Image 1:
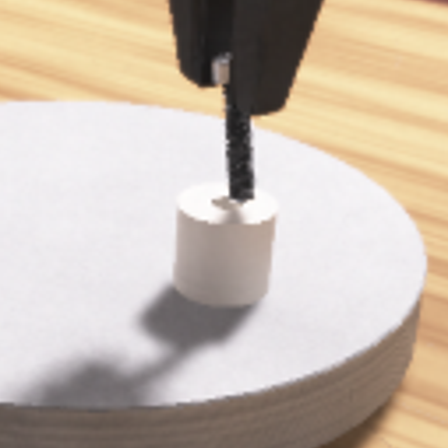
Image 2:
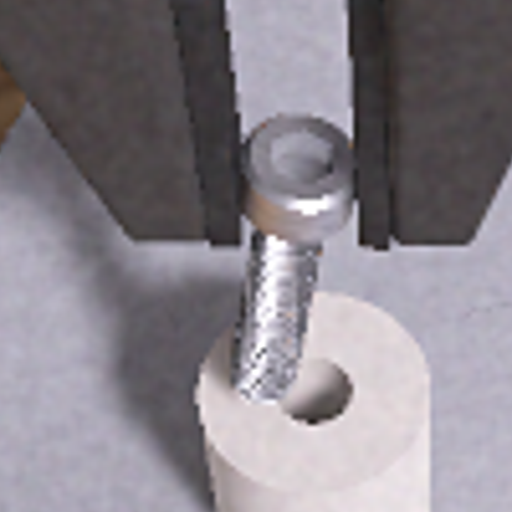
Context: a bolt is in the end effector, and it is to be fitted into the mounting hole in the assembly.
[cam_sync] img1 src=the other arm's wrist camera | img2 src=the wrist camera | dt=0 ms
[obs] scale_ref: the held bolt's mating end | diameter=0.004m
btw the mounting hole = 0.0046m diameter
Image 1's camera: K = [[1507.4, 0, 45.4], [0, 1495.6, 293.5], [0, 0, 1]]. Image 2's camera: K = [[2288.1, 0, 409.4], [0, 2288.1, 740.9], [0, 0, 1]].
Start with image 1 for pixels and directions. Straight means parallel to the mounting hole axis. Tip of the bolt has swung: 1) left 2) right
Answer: 2
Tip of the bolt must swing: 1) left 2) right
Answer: 1
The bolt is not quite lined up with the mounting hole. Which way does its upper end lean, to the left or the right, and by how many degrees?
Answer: To the left, 7°
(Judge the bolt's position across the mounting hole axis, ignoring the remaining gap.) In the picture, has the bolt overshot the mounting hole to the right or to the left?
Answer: It has overshot to the right.
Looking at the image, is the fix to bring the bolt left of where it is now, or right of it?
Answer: The fix is to bring it left.
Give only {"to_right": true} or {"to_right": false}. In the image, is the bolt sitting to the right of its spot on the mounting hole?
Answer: {"to_right": true}
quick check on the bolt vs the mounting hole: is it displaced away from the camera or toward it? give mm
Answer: toward the camera, 2 mm
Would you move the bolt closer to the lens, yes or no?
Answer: No
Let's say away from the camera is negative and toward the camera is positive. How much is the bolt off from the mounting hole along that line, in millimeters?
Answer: +2 mm
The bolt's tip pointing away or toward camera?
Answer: toward
